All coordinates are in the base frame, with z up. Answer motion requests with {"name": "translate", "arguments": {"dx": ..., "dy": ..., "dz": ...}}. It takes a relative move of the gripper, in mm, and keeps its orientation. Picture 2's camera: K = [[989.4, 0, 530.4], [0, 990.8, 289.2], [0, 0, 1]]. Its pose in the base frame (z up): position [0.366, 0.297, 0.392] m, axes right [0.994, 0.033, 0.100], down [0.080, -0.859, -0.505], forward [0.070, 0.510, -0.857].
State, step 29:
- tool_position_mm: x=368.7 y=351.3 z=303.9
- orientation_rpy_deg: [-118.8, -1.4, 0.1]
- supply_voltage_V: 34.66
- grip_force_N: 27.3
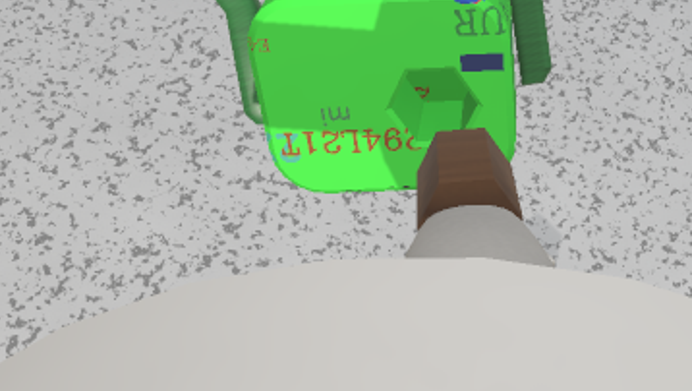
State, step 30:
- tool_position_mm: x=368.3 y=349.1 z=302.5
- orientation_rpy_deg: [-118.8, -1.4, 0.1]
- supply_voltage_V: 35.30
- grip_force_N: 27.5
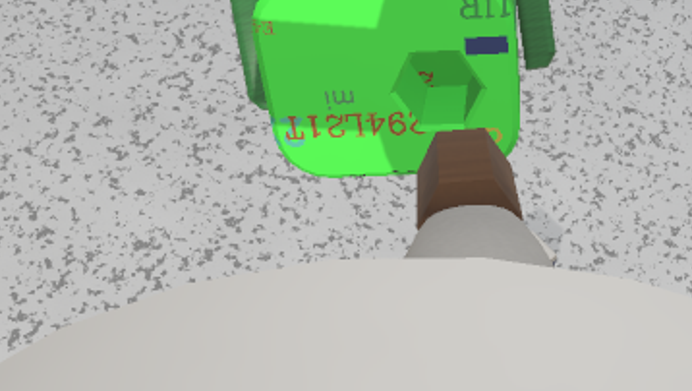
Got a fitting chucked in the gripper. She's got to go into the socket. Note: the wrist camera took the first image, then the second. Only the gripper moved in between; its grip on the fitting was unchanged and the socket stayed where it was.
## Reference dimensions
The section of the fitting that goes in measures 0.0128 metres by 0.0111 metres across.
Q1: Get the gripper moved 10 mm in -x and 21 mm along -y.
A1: {"name": "translate", "arguments": {"dx": -10.0, "dy": -21.0, "dz": 0.0}}
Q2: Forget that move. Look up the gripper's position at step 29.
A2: x=368.7 y=351.3 z=303.9
